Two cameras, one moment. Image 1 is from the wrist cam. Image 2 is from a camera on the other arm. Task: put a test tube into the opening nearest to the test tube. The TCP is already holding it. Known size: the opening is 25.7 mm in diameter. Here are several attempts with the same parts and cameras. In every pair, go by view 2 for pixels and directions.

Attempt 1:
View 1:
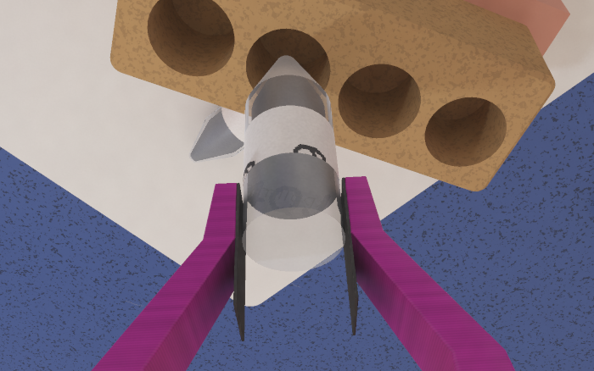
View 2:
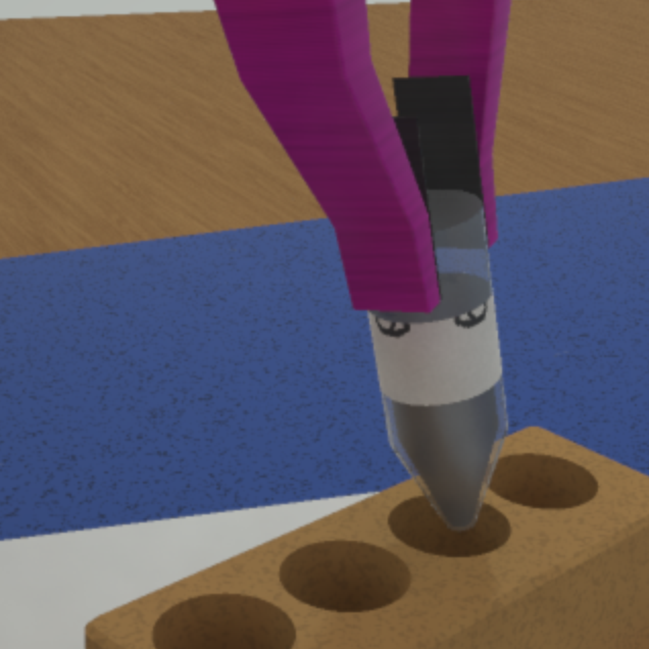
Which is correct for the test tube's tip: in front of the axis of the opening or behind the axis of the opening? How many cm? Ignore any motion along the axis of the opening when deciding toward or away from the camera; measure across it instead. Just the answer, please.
in front, 0.04 cm
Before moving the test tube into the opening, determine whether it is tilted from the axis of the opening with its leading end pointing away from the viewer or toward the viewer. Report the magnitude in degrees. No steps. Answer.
away, 2°
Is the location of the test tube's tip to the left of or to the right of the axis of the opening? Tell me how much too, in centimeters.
right, 0.23 cm
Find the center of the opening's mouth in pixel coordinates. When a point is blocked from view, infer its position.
[449, 524]
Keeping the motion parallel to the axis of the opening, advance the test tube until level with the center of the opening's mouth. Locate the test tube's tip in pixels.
[460, 526]
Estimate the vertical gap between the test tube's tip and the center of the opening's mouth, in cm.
0.08 cm

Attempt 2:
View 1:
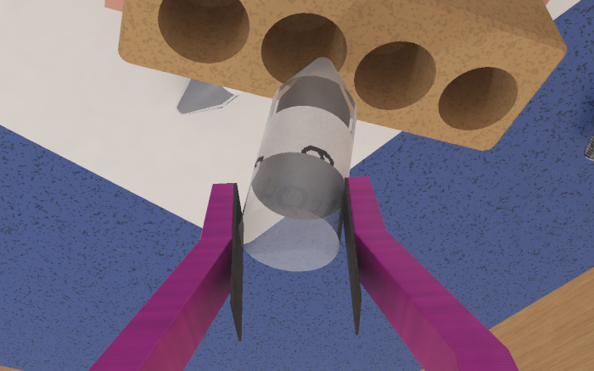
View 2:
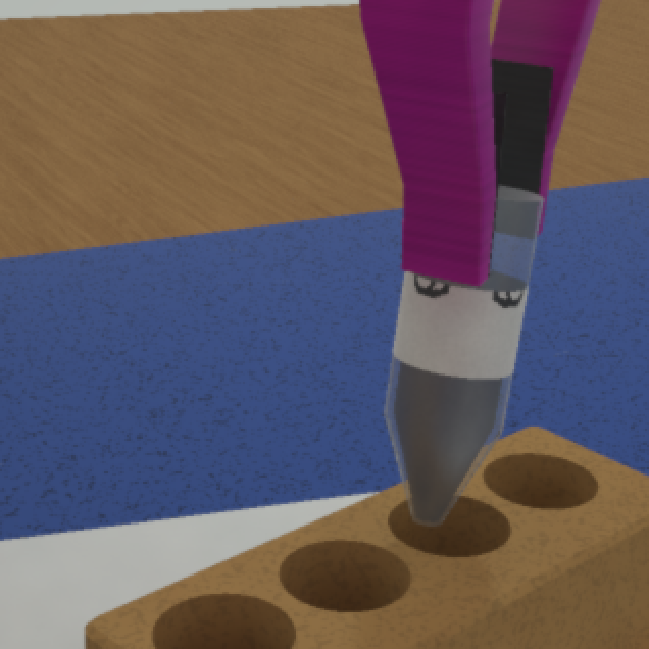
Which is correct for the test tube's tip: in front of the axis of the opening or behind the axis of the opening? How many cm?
in front, 0.42 cm
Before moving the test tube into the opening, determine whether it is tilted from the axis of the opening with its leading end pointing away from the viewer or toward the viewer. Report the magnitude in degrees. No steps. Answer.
toward, 10°
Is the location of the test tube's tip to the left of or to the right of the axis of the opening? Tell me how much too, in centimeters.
left, 0.47 cm
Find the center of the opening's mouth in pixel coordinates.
[449, 524]
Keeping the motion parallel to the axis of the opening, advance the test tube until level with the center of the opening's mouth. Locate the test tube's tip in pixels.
[425, 532]
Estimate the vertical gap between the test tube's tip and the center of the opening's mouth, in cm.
0.28 cm

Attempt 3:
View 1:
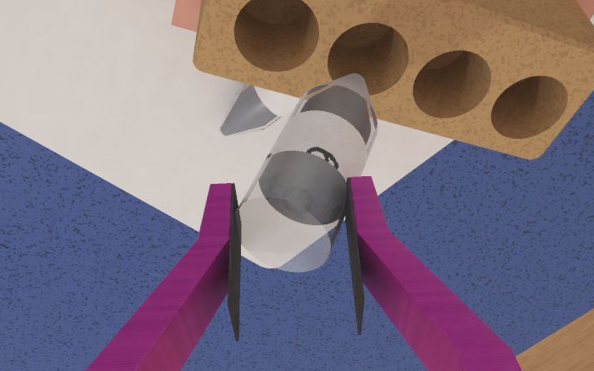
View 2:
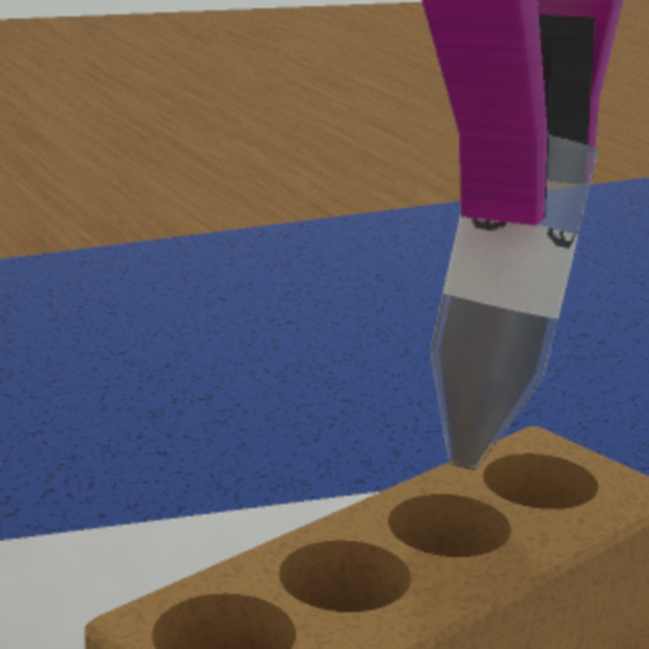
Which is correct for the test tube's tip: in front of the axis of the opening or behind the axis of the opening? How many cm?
behind, 0.48 cm
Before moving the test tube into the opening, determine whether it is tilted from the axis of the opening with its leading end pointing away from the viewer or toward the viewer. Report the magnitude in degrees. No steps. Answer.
toward, 19°
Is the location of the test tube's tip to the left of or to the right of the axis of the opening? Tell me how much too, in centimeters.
right, 0.16 cm
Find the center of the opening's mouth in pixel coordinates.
[449, 524]
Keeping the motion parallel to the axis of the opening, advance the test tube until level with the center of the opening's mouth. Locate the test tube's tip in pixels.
[458, 513]
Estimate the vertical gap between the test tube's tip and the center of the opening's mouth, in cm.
1.14 cm

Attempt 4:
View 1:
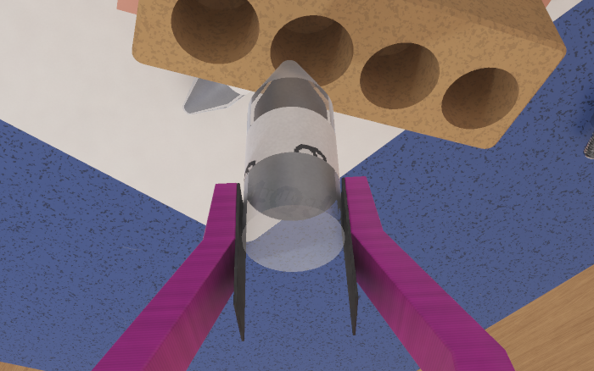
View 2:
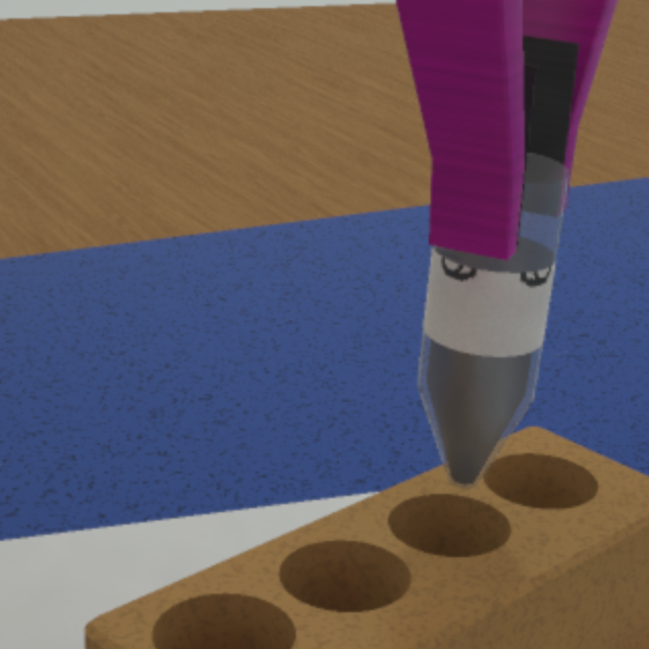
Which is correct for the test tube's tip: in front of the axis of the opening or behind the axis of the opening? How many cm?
behind, 0.68 cm
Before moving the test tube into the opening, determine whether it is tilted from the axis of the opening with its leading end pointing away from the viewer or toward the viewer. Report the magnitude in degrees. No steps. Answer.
0°
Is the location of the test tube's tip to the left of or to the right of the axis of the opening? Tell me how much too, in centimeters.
right, 0.19 cm
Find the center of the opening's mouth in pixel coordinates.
[449, 524]
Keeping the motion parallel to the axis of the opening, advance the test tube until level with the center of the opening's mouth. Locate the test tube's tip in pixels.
[460, 509]
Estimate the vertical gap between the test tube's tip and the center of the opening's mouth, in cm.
0.66 cm

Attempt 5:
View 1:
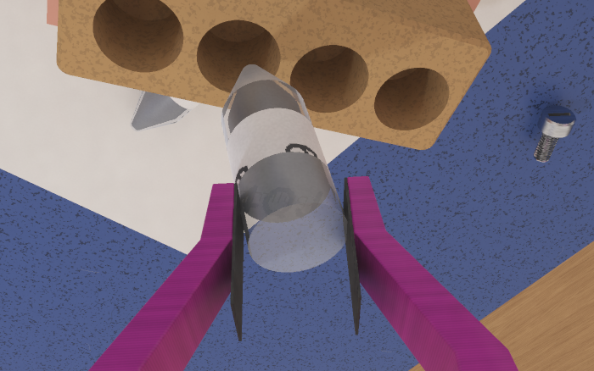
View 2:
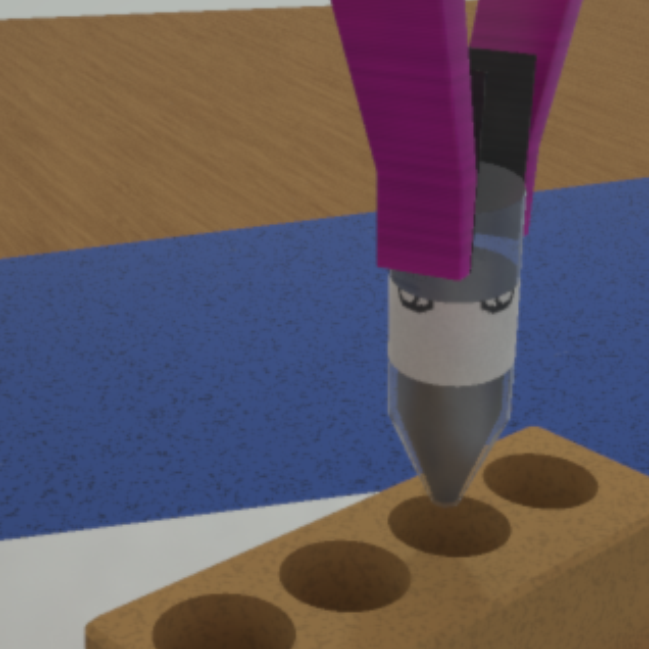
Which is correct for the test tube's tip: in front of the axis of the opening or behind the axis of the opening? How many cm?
in front, 0.32 cm
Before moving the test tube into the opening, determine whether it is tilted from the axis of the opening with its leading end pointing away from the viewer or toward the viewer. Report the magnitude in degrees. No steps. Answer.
away, 7°
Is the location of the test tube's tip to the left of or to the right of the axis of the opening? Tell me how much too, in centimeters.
left, 0.14 cm
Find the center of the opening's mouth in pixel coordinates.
[449, 524]
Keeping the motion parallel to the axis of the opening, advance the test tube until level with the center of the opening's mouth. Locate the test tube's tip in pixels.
[442, 531]
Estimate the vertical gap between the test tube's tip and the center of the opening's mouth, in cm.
0.77 cm

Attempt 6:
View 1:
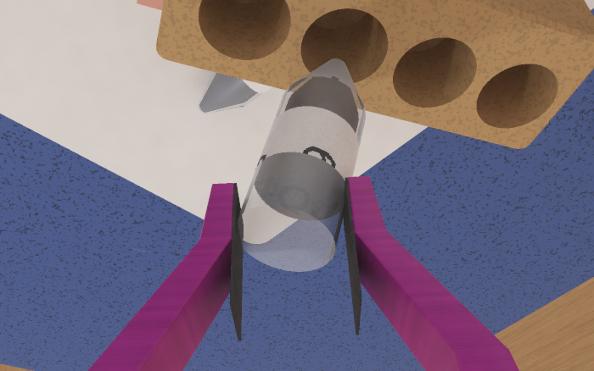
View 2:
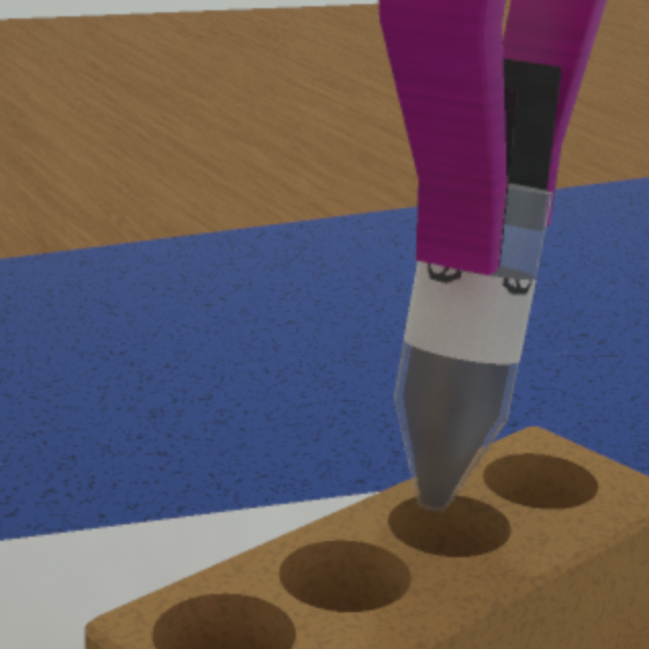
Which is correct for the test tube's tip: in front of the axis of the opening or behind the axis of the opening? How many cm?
behind, 0.39 cm
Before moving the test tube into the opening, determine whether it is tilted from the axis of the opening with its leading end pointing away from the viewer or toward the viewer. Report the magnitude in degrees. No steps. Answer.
toward, 14°
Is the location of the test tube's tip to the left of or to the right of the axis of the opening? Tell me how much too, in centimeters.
left, 0.40 cm
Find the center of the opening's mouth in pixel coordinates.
[449, 524]
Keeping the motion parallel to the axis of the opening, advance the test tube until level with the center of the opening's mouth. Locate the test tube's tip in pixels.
[431, 513]
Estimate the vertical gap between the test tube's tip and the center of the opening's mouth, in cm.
0.16 cm
